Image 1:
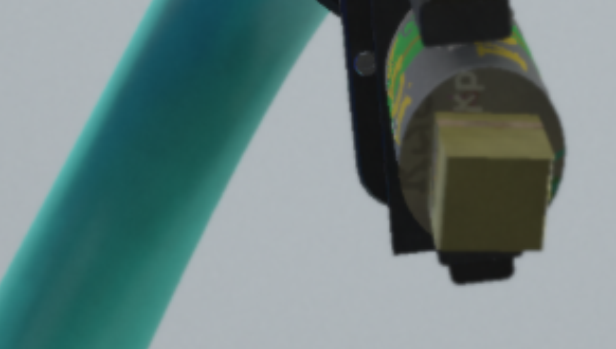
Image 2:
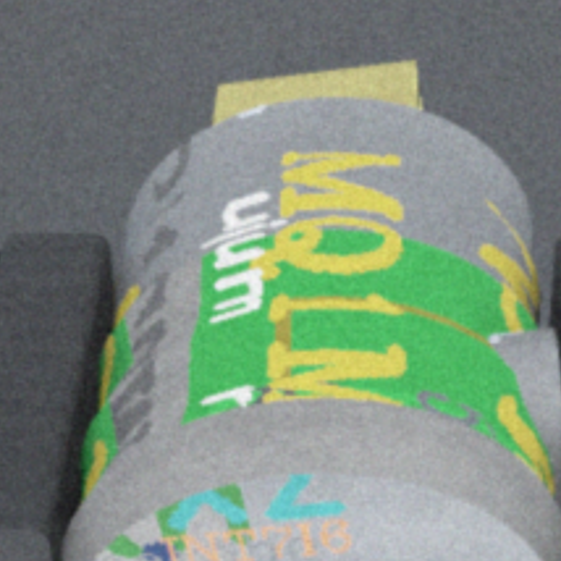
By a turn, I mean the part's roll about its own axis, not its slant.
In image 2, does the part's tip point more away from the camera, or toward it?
away
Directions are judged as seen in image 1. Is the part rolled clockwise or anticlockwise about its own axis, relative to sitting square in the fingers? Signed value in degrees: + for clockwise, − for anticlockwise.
8
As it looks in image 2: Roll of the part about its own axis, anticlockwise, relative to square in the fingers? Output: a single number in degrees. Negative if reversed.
8
